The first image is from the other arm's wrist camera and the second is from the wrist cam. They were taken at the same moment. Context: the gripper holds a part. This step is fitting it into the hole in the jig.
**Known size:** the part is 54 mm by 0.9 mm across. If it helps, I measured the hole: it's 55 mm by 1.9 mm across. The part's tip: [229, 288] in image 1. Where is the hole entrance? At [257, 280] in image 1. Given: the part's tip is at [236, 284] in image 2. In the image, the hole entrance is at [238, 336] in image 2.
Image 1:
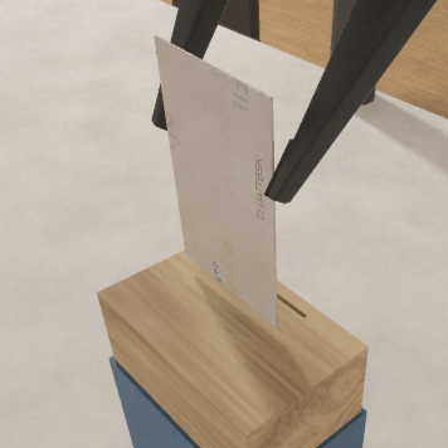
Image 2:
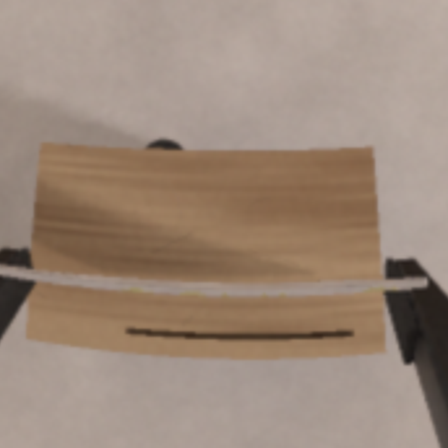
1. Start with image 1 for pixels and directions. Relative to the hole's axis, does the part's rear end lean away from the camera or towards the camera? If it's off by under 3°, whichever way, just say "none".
none
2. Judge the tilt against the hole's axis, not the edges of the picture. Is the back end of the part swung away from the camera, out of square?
No
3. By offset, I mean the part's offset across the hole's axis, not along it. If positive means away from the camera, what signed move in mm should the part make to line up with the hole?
+8.2 mm
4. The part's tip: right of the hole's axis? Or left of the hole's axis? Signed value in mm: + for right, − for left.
-11.0
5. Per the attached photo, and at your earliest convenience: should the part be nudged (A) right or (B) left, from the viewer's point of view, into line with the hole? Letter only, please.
A
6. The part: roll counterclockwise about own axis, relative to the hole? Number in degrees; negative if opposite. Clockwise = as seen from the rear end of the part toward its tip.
0
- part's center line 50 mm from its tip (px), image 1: [218, 173]
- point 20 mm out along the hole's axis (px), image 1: [255, 239]
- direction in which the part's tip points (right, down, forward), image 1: [-0.05, 0.74, 0.67]
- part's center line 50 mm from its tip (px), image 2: [207, 287]
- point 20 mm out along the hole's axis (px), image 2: [231, 346]
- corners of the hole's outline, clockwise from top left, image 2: [127, 327], [351, 329], [351, 336], [127, 334]
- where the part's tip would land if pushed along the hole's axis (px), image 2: [237, 284]
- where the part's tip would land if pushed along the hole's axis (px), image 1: [229, 296]
